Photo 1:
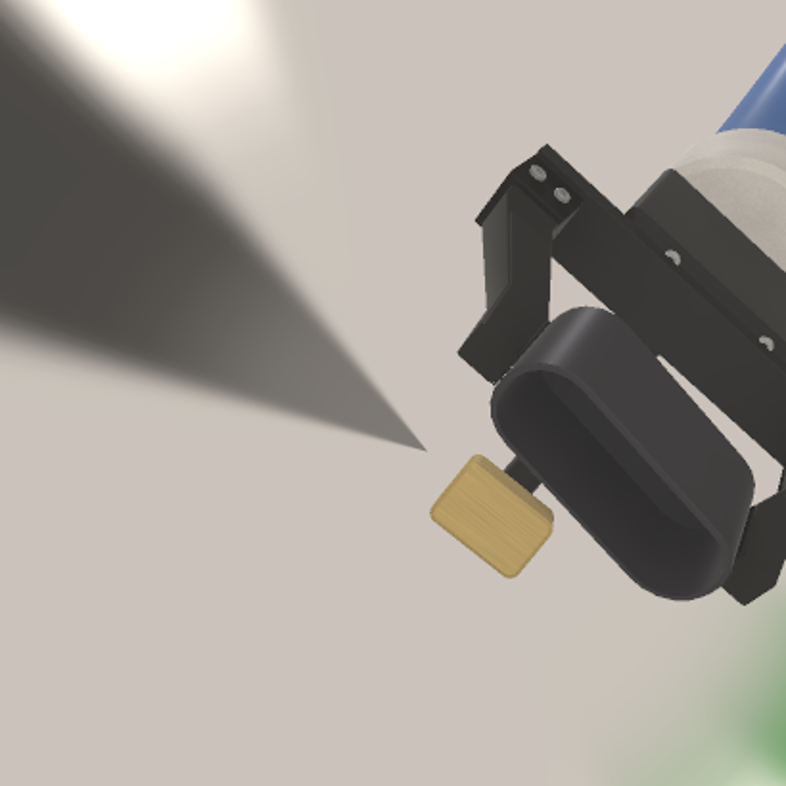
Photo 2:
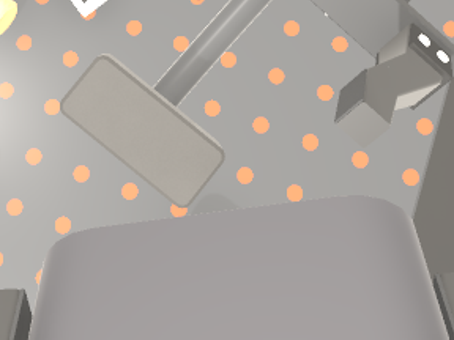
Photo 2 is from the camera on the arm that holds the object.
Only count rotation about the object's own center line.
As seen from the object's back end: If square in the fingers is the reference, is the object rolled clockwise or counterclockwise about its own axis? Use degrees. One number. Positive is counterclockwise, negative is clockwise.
8
